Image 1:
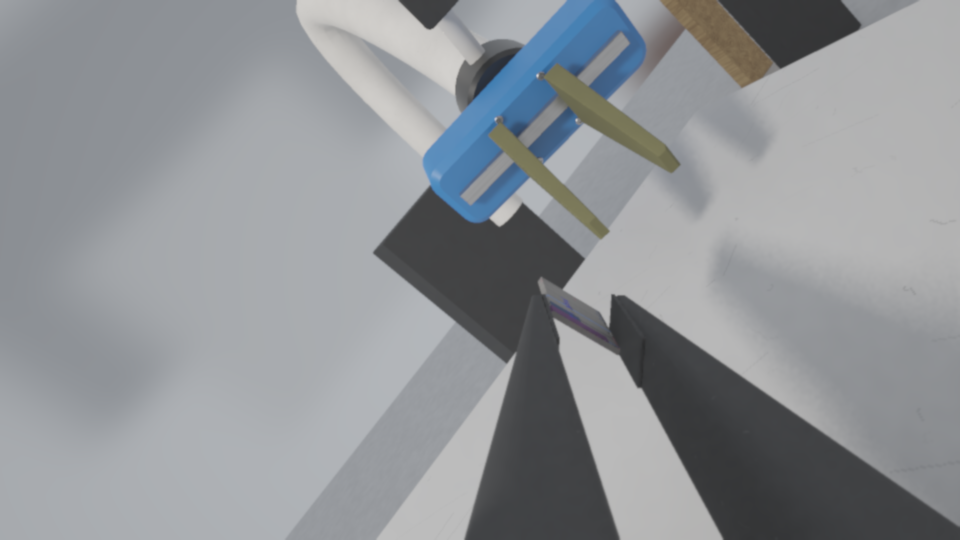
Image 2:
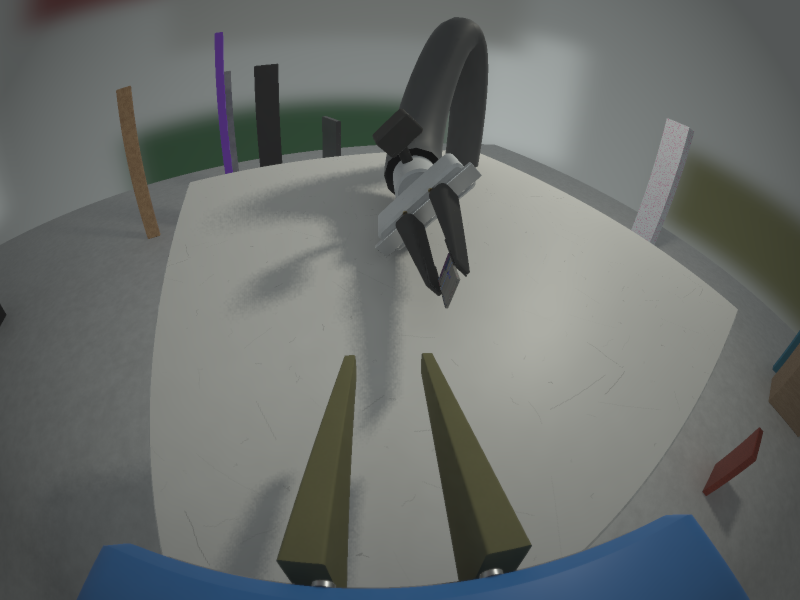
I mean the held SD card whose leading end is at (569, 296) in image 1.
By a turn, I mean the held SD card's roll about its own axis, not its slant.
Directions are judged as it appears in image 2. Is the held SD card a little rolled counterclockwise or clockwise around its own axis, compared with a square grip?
Counterclockwise
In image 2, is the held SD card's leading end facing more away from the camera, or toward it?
Toward
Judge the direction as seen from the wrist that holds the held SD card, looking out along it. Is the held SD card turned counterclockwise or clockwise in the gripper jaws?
Clockwise
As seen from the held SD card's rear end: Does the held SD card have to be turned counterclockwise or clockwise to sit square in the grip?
Counterclockwise
